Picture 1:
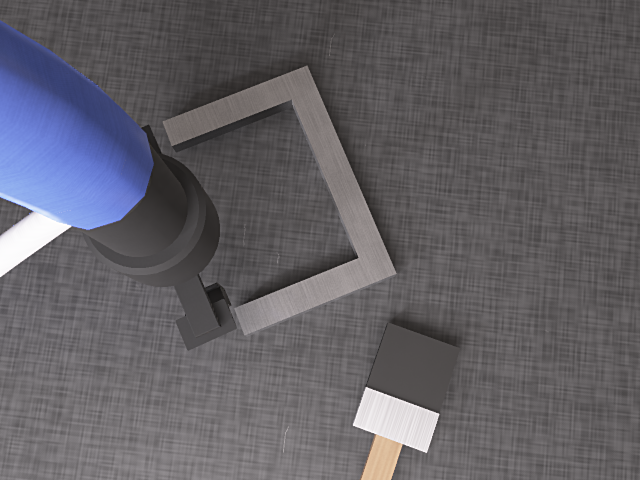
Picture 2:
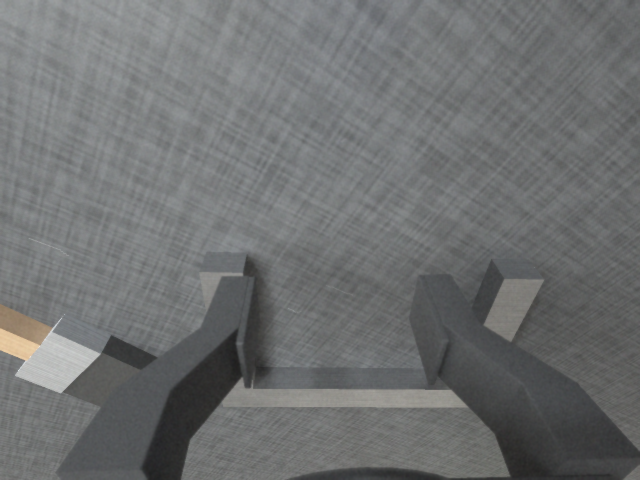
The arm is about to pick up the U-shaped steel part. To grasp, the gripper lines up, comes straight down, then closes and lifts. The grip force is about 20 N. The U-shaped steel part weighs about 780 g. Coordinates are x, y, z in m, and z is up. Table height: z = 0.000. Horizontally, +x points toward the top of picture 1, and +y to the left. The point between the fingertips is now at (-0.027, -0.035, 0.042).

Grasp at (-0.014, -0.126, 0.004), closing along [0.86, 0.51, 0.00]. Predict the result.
A finger hits the U-shaped steel part on the way in.
